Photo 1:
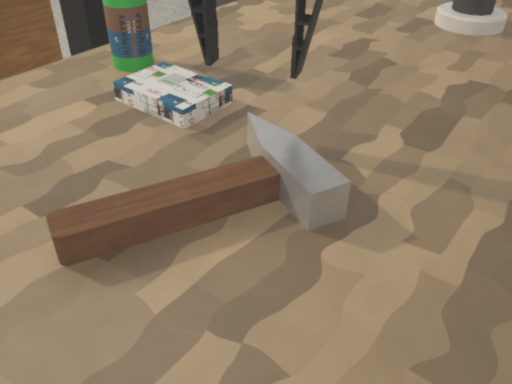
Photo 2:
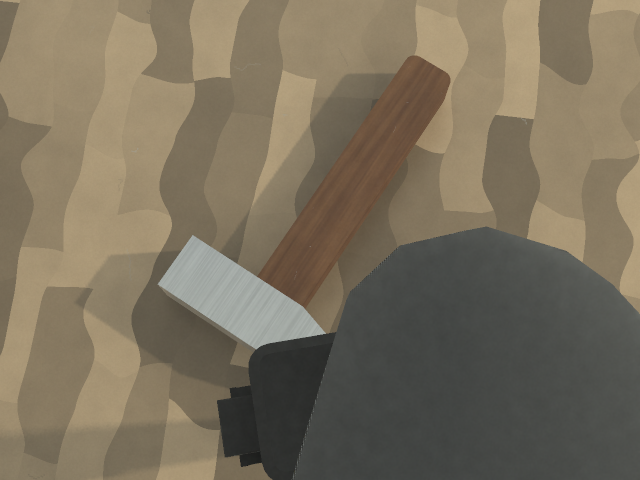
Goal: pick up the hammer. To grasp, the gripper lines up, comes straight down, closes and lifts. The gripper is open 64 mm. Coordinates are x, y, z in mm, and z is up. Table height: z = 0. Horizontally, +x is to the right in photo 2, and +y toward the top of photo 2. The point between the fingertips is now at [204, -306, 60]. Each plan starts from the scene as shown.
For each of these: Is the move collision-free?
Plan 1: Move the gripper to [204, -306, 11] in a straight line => Yes
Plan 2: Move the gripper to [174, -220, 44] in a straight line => Yes
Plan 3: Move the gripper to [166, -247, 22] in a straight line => No
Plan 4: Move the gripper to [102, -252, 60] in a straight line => Yes
